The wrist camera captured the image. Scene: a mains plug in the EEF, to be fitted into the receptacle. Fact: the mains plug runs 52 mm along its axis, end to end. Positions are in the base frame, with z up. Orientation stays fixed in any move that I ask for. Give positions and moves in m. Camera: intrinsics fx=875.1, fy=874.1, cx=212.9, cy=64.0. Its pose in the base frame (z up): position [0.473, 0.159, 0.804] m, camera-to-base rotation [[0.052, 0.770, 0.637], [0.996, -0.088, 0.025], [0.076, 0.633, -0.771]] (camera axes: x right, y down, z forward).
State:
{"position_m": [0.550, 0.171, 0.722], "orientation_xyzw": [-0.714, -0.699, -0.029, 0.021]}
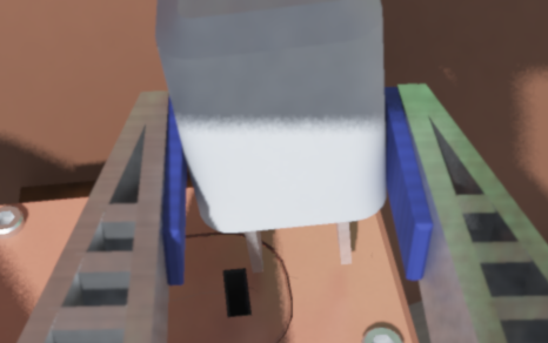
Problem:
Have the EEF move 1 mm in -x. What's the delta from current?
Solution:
[-0.001, 0.000, 0.000]
